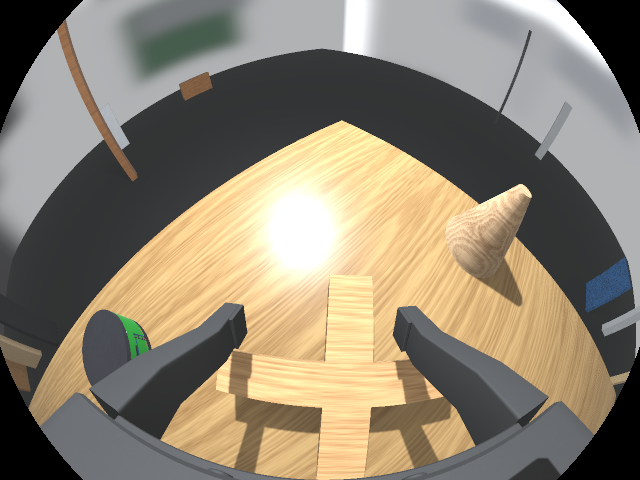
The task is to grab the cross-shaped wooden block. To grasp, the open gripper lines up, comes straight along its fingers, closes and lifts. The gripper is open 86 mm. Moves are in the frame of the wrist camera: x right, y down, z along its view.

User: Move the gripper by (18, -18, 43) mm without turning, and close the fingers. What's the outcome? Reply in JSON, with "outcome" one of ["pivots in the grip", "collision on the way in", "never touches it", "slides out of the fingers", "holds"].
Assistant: {"outcome": "holds"}

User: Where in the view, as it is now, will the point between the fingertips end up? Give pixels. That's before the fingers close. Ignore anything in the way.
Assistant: (344, 278)
